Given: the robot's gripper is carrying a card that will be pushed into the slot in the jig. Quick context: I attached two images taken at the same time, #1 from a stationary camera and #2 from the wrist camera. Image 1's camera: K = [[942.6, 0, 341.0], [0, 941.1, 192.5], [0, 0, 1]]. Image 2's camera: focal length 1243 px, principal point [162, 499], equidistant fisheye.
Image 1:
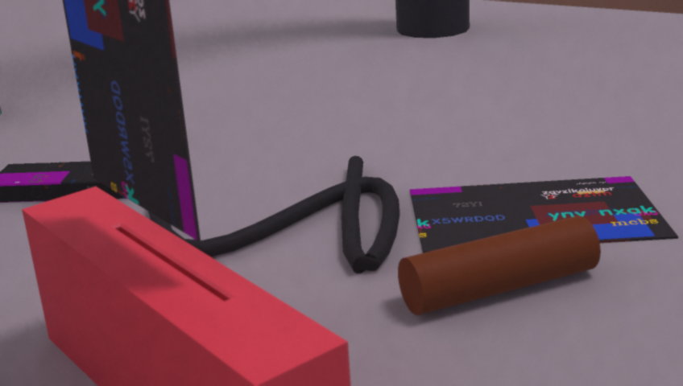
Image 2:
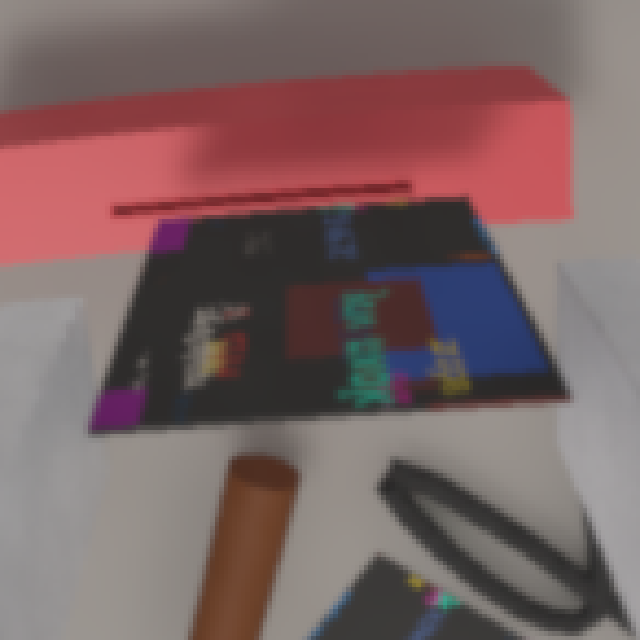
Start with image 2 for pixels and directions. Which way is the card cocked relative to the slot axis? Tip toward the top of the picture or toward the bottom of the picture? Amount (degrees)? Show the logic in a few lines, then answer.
Tip at [313, 208]
50 mm back along its center line: [321, 304]
If it were straight, that would be at [321, 304]
The difference has a component of 0.0 px toward the bottom of the picture
At about 6.93 px/mm, that's 0.0 / 6.93 = 0.0 mm
Its rear end leans asin(0.0 / 50) = 0° that way
So: 0°
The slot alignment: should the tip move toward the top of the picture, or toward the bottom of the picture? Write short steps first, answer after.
Tip at [313, 208], slot at [261, 198]
Gap along the axis ≈ 11.0 mm
Pushed straight in, it lands at [311, 192]
Its miss has a component of 7.5 px toward the top of the picture
Scale that way ≈ 5.29 px/mm
Offset = 7.5 / 5.29 = 1.4 mm
So: Down
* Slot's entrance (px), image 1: [167, 258]
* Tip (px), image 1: [142, 207]
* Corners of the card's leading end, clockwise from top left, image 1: [95, 180], [98, 179], [197, 238], [194, 239]
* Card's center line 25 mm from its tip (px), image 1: [127, 110]
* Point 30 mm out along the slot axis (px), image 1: [150, 143]
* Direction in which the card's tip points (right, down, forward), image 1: [0.06, 0.92, 0.39]
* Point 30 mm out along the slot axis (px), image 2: [258, 245]
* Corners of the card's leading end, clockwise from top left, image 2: [166, 218], [459, 195], [460, 200], [167, 223]
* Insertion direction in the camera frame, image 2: [0.09, -0.48, 0.87]
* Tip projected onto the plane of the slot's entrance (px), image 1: [148, 246]
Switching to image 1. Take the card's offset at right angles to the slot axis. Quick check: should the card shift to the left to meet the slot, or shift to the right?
It should shift to the right.
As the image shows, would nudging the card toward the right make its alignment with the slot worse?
No
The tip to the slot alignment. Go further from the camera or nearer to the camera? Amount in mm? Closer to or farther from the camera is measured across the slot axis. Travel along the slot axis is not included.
8.3 mm nearer
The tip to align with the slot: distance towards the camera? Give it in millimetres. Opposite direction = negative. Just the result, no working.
+8.3
